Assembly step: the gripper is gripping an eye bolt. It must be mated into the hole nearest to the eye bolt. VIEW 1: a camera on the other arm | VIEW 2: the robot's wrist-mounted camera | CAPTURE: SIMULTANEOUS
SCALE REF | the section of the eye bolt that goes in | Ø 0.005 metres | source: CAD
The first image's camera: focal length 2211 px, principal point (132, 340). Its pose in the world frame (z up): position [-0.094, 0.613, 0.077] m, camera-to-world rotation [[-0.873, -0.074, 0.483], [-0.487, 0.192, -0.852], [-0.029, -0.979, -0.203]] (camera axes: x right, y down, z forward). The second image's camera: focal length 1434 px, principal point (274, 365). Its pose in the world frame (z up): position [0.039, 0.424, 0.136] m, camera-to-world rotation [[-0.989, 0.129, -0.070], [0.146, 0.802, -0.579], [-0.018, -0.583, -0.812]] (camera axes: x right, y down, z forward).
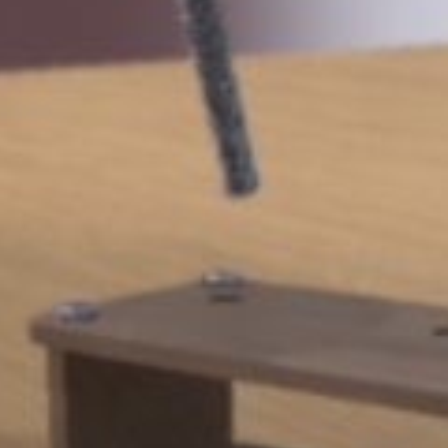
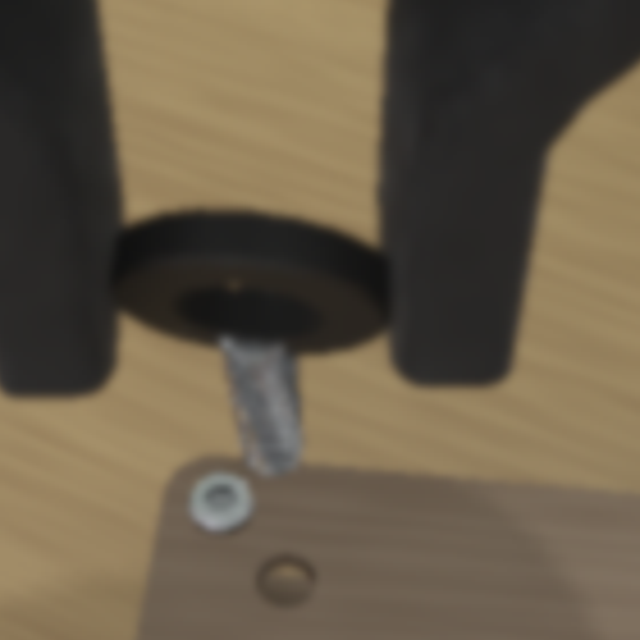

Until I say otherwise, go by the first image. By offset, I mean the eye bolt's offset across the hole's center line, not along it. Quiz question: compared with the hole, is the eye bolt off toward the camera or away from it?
Away from it

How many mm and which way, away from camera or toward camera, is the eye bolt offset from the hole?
5 mm away from the camera.
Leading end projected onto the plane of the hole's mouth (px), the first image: (244, 291)
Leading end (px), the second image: (273, 448)

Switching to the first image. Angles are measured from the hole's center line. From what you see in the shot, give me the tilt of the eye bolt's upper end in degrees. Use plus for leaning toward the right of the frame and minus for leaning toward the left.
-11.2°
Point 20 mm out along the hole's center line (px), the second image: (283, 457)
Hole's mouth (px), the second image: (286, 580)

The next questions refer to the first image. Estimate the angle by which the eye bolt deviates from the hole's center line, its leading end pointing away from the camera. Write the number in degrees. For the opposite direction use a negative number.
14.9

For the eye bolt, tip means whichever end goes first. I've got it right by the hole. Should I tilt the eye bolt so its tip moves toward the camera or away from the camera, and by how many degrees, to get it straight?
Tip toward the camera, 14.9°
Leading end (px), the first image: (242, 191)
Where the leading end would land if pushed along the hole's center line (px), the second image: (275, 527)
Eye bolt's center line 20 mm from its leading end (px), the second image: (263, 377)
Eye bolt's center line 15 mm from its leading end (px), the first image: (217, 83)
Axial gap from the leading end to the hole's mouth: 13 mm
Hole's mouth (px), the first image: (226, 299)
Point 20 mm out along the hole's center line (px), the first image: (223, 142)
